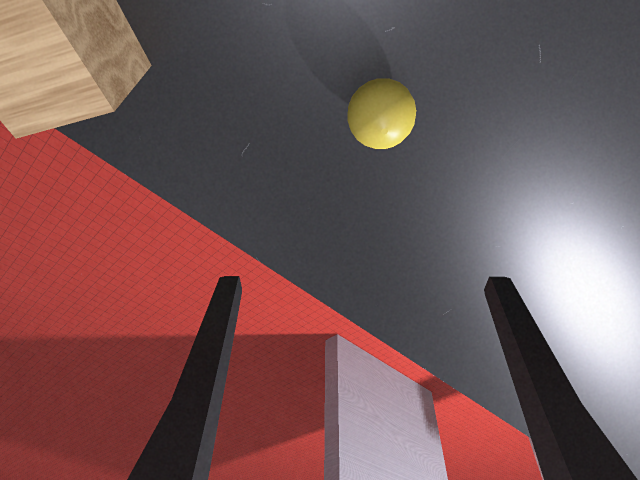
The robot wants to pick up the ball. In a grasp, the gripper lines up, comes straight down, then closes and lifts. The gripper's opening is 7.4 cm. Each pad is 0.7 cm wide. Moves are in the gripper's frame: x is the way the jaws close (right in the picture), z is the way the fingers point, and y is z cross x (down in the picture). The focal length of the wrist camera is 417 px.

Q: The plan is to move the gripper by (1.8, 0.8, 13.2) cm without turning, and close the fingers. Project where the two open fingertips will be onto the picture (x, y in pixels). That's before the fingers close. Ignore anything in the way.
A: (313, 107) and (450, 106)

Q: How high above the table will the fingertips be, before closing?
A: 1.2 cm

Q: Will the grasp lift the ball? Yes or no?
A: Yes

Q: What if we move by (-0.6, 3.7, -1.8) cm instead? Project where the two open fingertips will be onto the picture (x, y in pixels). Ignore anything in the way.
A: (230, 395) and (454, 397)

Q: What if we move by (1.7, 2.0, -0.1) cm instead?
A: (299, 322) and (522, 323)
